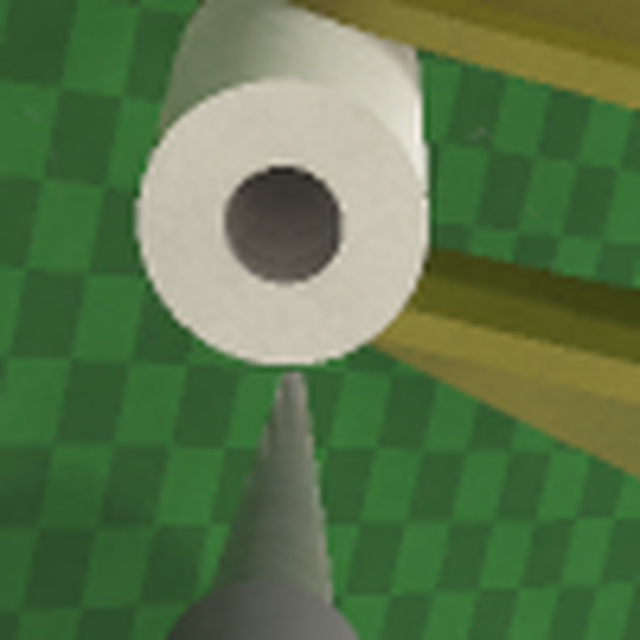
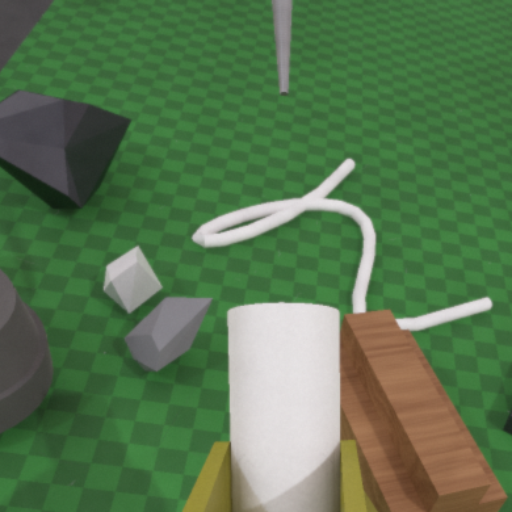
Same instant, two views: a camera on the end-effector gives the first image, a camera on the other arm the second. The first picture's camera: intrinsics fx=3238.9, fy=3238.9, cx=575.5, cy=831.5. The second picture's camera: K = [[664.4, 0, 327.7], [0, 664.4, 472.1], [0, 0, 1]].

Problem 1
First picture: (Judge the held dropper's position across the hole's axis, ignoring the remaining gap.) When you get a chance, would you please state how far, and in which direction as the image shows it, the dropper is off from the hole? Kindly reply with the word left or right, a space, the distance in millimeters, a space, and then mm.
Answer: right 1.5 mm
